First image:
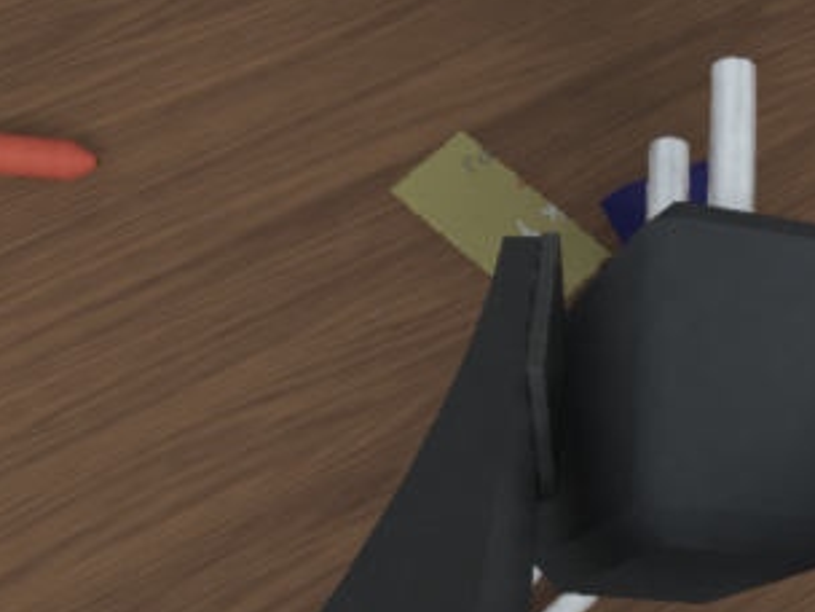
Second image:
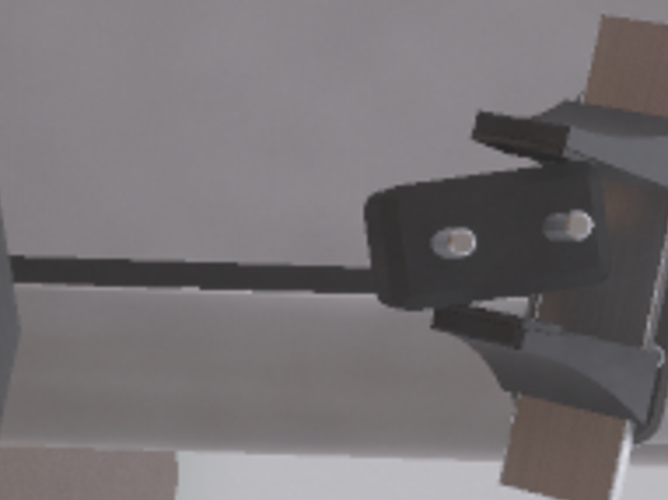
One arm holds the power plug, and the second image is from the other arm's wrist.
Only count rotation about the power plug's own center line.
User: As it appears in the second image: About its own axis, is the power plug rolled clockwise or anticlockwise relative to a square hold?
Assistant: anticlockwise
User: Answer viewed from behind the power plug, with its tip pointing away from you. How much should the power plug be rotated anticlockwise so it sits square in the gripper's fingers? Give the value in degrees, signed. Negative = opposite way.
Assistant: 20
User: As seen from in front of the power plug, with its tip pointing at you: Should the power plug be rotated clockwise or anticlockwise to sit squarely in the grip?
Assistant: clockwise
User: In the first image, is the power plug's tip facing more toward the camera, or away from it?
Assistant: away
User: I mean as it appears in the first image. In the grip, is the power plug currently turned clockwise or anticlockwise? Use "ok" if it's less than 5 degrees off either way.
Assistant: clockwise
